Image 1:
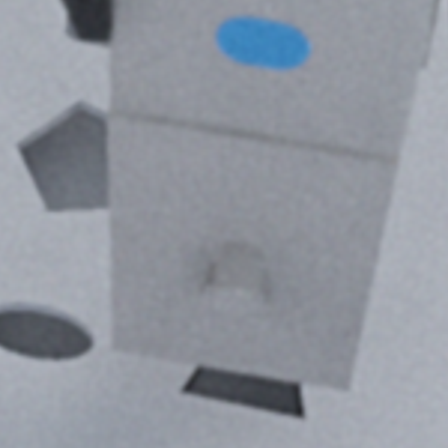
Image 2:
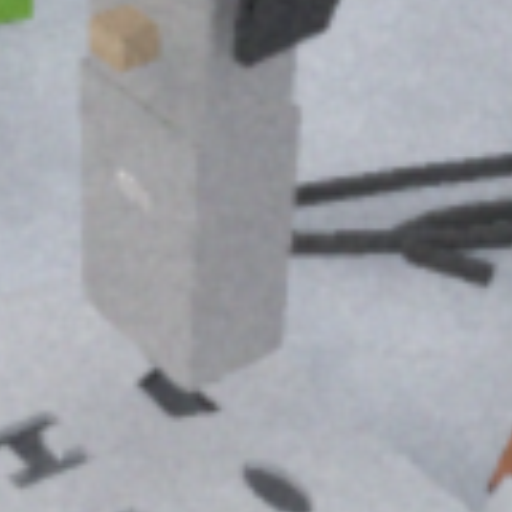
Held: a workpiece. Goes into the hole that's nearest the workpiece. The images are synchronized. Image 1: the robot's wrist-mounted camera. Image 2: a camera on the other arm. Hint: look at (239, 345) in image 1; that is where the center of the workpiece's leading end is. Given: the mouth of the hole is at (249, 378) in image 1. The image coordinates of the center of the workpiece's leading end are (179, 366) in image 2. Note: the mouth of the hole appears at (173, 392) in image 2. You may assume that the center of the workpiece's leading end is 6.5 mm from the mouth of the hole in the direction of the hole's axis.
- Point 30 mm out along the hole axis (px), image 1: (272, 251)
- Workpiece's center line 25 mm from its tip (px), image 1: (251, 224)
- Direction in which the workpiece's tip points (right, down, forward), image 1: [-0.06, 0.47, 0.88]
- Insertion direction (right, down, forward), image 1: [-0.09, 0.42, 0.90]
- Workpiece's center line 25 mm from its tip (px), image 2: (183, 235)
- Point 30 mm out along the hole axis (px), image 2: (181, 231)
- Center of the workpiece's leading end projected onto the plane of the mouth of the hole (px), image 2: (177, 400)
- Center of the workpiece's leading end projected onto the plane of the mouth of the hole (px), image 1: (234, 370)

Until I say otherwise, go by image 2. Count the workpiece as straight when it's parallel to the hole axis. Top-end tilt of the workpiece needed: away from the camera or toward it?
The top end needs tilting 3° away from the camera.

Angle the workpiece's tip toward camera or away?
toward

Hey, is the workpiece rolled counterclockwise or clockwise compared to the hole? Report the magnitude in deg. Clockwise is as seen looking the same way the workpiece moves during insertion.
2° counterclockwise

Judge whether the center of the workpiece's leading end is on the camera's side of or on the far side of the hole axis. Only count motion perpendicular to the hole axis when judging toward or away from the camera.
Camera's side
